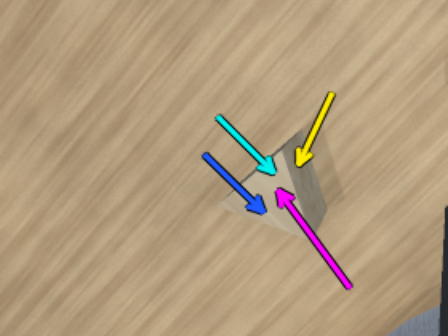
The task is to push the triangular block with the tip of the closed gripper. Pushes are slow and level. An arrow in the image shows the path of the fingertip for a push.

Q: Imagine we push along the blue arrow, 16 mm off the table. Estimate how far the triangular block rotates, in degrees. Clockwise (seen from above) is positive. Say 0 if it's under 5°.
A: -50
